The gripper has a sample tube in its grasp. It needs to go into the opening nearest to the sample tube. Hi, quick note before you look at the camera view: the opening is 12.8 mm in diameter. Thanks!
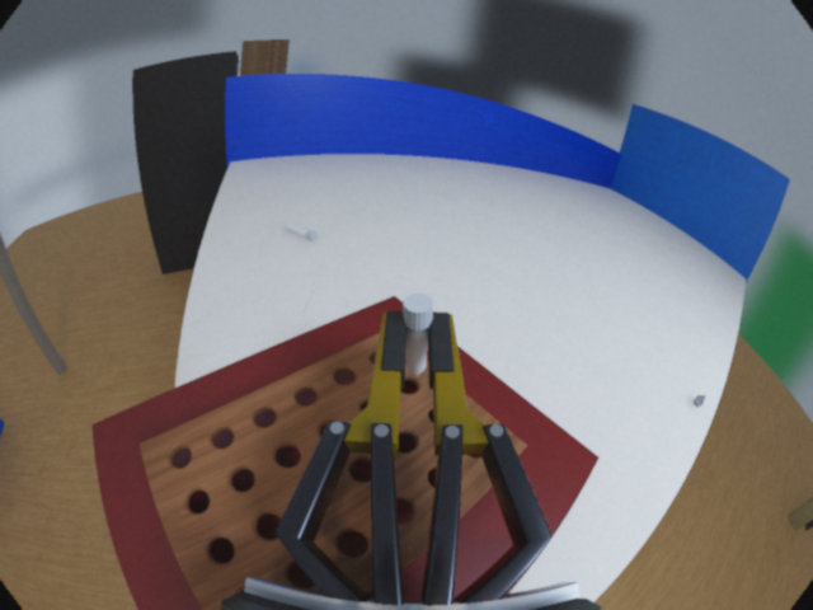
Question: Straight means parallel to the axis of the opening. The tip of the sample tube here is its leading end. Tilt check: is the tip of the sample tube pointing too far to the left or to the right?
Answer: right
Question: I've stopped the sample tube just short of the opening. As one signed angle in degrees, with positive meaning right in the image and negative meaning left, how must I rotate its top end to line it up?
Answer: 7°
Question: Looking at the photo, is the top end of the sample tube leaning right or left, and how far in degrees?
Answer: Left, 7°
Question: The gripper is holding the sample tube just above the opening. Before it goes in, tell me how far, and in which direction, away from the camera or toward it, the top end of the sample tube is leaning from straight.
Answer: 6 degrees, toward the camera
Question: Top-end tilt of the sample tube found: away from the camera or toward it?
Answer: The top end is tilted 6° toward the camera.
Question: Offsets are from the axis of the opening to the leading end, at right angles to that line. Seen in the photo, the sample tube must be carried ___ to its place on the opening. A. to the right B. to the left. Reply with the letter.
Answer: B
